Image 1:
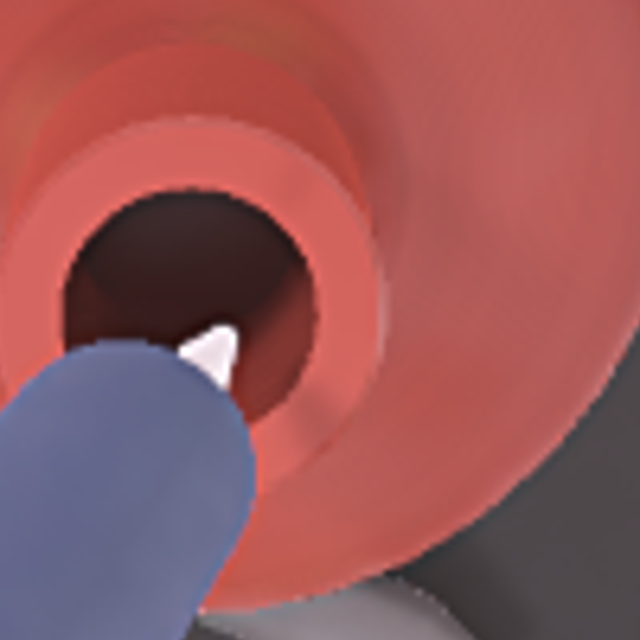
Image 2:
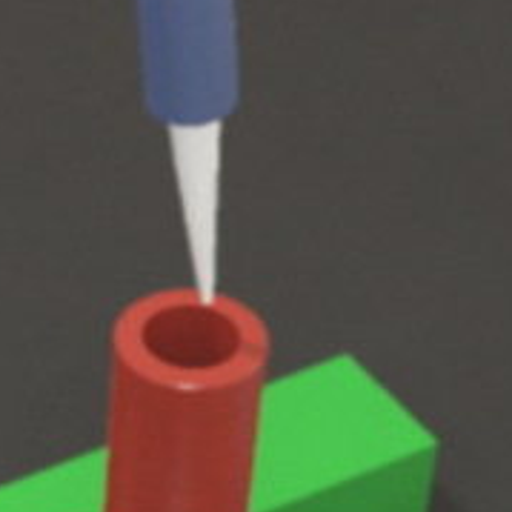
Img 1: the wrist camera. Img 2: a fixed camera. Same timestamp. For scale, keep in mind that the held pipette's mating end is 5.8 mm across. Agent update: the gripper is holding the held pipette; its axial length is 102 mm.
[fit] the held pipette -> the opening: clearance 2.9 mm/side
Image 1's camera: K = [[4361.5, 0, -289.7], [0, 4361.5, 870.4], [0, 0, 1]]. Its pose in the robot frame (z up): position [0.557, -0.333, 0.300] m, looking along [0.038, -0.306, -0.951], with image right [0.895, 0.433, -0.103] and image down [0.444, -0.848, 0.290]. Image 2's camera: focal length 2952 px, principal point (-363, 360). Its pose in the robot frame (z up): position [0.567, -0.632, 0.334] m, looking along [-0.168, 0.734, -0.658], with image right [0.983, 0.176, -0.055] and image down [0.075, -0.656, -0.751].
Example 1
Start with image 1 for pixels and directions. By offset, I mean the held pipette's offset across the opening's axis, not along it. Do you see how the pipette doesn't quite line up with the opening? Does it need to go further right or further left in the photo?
It needs to go further left.
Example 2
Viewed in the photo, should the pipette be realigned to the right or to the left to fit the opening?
Left
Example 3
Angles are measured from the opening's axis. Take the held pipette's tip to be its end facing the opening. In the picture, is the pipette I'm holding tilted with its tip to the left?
No
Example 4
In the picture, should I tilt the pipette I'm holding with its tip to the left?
Yes
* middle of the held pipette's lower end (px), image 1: (223, 338)
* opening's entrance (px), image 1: (188, 316)
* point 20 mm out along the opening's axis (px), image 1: (189, 399)
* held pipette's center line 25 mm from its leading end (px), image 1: (144, 445)
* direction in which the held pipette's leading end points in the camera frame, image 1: [0.23, -0.28, 0.93]
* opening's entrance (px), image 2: (191, 336)
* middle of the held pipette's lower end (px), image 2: (206, 300)
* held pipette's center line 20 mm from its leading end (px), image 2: (197, 170)
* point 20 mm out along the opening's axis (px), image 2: (203, 203)
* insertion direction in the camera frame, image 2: [0.06, 0.75, 0.66]
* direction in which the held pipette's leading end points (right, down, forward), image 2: [0.18, 0.72, 0.67]
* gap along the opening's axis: 0.005 m
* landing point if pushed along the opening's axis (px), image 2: (203, 334)
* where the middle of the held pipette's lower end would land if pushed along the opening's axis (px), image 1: (222, 318)
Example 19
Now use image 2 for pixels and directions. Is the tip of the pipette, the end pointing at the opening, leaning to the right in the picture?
Yes
